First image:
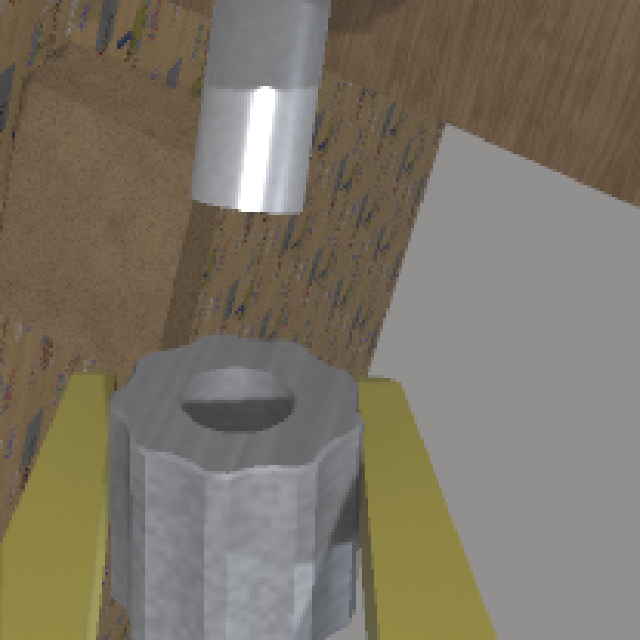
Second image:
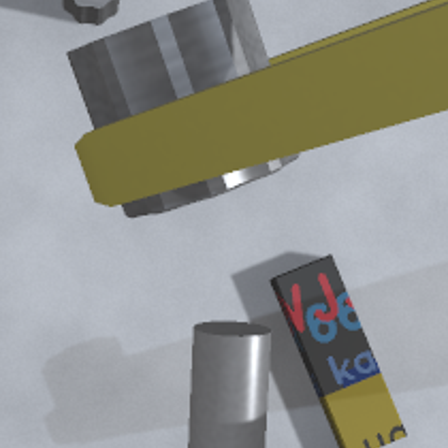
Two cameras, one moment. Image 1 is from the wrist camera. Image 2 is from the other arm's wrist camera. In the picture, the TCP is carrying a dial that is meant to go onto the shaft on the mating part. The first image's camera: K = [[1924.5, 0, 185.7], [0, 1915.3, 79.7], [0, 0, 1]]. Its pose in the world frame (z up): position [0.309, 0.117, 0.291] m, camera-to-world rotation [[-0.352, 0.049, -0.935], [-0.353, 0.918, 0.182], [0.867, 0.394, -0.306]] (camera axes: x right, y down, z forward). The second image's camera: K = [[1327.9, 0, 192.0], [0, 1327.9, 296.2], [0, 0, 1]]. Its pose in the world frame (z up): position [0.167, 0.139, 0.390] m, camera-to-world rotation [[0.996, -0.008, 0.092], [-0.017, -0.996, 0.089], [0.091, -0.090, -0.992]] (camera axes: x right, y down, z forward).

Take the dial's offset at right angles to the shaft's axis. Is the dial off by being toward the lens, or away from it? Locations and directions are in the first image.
Away from the lens, 2.4 mm.
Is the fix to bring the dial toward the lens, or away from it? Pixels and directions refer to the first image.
Toward the lens, 2.4 mm.
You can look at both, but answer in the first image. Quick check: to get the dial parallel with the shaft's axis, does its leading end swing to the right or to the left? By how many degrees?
5 degrees right
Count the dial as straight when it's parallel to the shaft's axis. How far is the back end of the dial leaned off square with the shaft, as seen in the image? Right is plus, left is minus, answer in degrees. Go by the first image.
5°
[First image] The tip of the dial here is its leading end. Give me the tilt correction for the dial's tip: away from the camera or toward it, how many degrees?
Away from the camera, 21°
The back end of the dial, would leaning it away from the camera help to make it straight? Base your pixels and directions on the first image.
No
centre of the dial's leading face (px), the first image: (237,399)
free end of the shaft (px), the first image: (246,203)
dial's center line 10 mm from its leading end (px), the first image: (235,514)
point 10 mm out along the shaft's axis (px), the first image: (227,344)
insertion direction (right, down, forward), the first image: [0.13, -0.99, -0.06]
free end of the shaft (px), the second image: (232,328)
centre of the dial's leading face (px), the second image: (213,186)
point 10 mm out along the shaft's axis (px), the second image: (237,230)
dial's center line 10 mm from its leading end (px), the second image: (179,90)
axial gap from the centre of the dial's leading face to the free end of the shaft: 14.3 mm
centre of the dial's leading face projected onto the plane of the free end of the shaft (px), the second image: (206,328)
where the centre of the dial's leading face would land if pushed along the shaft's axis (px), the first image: (263,201)
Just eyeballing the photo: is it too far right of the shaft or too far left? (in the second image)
It's too far left.
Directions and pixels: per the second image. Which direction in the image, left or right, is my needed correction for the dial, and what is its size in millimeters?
Right, 2.6 mm
